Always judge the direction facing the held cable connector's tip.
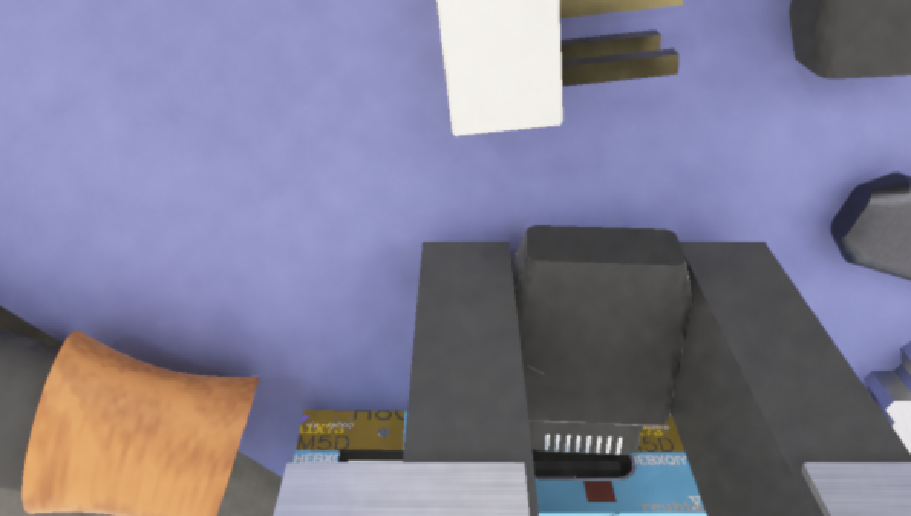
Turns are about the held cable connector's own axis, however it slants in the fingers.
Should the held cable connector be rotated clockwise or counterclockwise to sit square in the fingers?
Clockwise
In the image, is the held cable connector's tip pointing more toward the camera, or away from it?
Away
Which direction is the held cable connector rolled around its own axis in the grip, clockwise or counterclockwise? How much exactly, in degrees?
Counterclockwise, 3 deg
